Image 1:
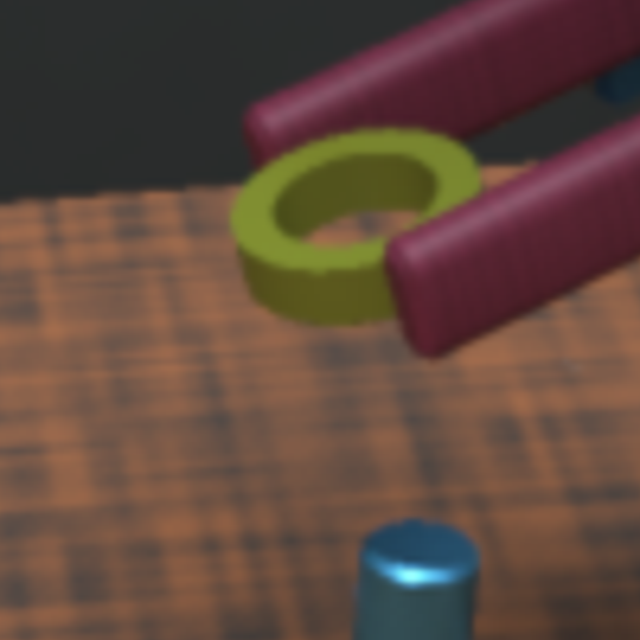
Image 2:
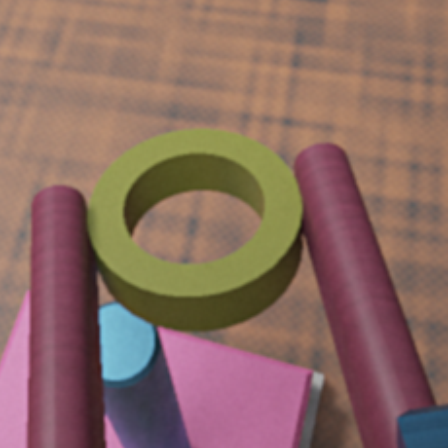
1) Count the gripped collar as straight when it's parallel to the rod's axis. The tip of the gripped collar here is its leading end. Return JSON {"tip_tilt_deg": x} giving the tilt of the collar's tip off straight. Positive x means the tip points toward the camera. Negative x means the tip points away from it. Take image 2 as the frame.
{"tip_tilt_deg": 16}
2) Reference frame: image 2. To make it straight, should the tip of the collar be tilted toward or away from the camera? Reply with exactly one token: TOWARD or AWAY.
AWAY
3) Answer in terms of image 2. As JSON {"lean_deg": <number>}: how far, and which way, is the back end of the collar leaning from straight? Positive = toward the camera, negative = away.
{"lean_deg": -16}
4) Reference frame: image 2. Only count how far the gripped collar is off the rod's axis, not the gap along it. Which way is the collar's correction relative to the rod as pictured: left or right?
Left
